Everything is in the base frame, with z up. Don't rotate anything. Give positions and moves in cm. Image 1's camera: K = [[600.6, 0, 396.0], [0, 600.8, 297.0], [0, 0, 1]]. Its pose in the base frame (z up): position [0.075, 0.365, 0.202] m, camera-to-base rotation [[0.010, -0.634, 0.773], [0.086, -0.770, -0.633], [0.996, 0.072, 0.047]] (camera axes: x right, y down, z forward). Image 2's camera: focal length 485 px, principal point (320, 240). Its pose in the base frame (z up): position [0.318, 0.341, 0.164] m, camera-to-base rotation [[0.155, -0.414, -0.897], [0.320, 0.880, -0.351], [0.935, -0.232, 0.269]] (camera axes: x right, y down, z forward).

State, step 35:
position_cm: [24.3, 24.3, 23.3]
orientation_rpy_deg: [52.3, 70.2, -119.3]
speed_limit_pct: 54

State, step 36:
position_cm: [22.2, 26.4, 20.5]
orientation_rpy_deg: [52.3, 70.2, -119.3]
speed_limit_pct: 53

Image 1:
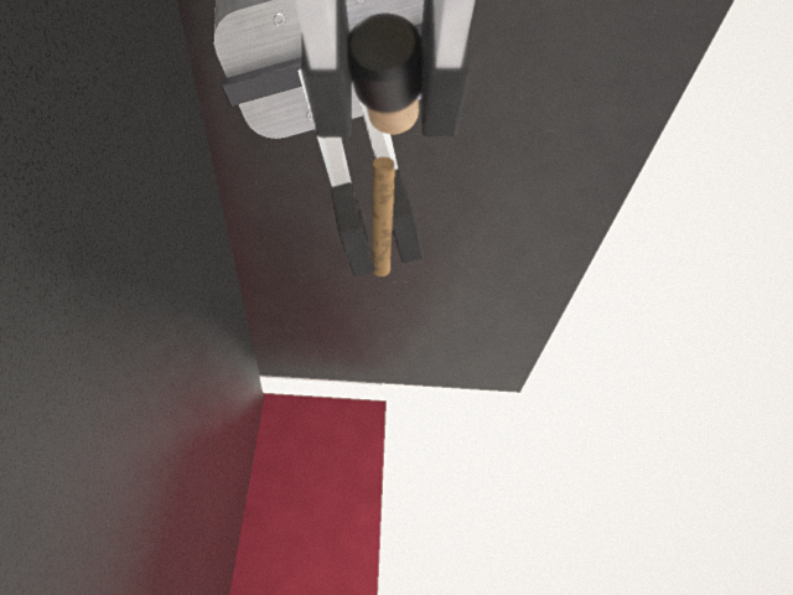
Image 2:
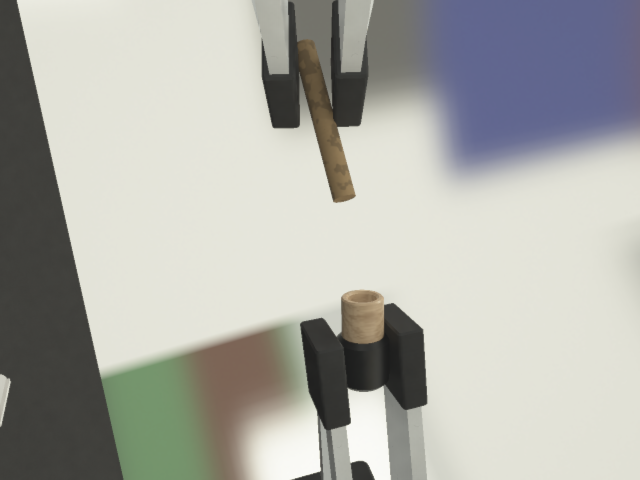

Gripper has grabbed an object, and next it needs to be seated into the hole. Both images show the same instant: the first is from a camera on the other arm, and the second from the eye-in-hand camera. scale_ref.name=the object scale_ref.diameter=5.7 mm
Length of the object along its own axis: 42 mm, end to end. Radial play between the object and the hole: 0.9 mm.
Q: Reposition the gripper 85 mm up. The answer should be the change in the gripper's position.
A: [0.0, 0.0, 8.5]
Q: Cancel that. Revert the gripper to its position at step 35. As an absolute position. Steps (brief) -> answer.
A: Now at [22.2, 26.4, 20.5]
Move by [2.1, -2.1, 2.8]
x: 22.2 + 2.1 = 24.3
y: 26.4 - 2.1 = 24.3
z: 20.5 + 2.8 = 23.3
Answer: [24.3, 24.3, 23.3]
